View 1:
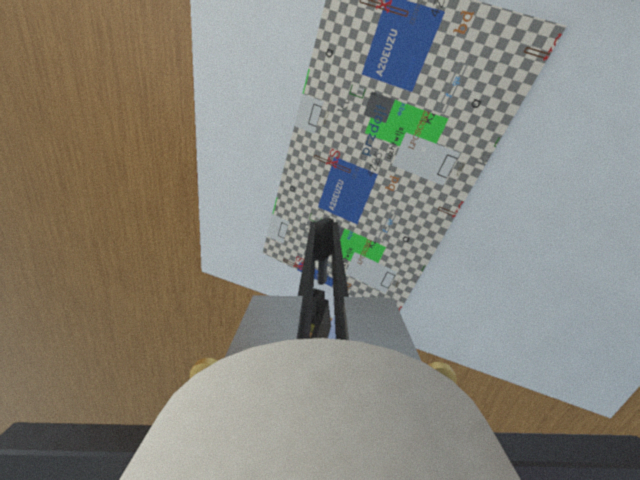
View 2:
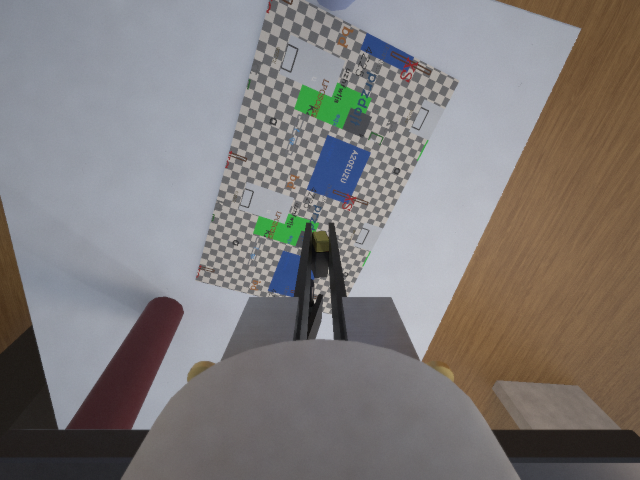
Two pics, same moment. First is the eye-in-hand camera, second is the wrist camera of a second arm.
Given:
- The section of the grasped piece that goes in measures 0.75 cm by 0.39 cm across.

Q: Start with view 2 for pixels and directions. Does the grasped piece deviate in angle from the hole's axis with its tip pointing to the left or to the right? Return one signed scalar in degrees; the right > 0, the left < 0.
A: 1
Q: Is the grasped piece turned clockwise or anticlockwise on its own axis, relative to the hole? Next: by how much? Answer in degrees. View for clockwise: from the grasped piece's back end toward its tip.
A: Hard to tell from this view: probably between 11° clockwise and 19° anticlockwise. I'd look again from closer, or from another side.
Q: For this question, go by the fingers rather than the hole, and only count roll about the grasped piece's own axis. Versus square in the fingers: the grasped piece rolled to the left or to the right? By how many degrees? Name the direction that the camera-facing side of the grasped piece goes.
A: Unclear from this view: somewhere between 9° right and 39° right. I'd look again from closer, or from another side.
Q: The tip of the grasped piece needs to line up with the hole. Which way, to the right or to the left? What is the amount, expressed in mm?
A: Right, 4.2 mm
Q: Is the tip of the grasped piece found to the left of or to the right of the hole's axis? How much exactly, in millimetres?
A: Left, 4.2 mm
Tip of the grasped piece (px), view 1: (322, 282)
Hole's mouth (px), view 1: (315, 293)
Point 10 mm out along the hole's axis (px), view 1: (315, 277)
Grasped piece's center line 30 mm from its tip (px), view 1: (324, 232)
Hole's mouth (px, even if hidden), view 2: (318, 271)
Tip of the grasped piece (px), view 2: (310, 282)
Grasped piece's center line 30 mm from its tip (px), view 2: (308, 318)
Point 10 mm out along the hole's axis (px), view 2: (318, 284)
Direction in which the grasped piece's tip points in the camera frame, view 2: [0.07, -0.84, -0.53]
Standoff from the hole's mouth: 8.1 mm
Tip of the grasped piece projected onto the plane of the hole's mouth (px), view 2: (311, 271)
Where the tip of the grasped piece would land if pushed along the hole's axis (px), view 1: (321, 294)
